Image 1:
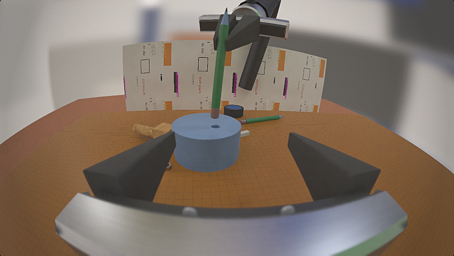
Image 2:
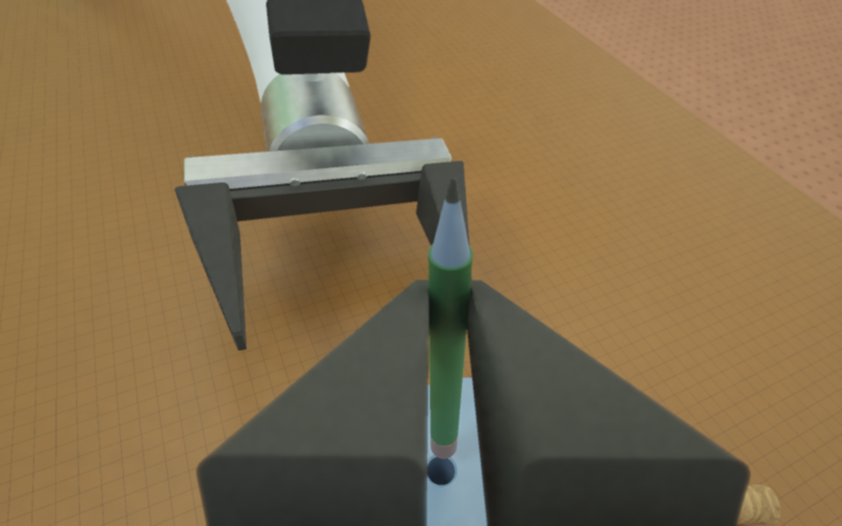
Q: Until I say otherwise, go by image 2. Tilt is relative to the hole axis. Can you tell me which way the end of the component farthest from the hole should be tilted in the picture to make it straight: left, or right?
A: Right

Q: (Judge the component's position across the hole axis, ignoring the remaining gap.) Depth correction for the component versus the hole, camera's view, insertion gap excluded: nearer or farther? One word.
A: nearer

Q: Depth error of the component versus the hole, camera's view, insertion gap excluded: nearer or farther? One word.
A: farther
